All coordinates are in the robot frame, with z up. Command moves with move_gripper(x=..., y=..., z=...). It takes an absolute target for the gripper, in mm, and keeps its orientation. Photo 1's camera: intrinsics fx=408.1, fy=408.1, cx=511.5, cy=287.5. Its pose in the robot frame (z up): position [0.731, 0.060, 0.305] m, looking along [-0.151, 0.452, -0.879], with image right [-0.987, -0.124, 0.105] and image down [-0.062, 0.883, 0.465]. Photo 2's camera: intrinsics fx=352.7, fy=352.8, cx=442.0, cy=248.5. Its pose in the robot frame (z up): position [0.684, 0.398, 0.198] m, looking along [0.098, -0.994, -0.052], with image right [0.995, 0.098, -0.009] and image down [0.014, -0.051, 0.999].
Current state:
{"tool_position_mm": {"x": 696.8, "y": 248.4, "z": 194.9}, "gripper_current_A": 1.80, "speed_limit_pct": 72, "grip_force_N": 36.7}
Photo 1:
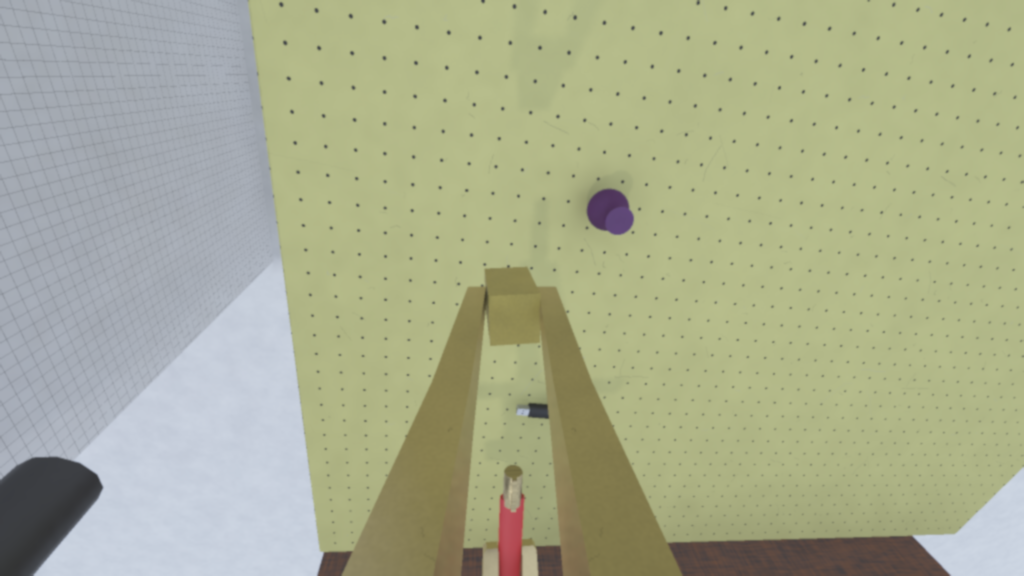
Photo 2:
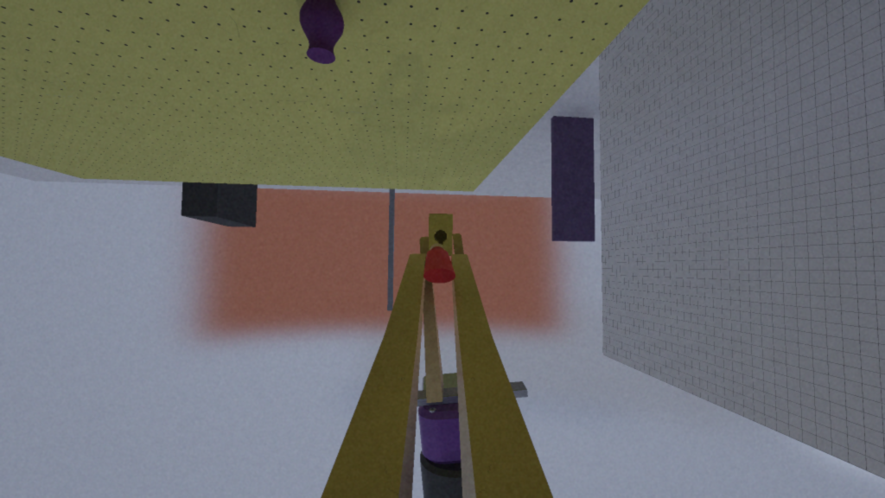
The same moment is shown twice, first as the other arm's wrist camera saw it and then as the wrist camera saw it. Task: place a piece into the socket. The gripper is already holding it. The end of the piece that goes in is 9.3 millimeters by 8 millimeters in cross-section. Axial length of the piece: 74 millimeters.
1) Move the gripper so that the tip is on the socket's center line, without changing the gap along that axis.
move_gripper(x=696.5, y=249.0, z=190.0)
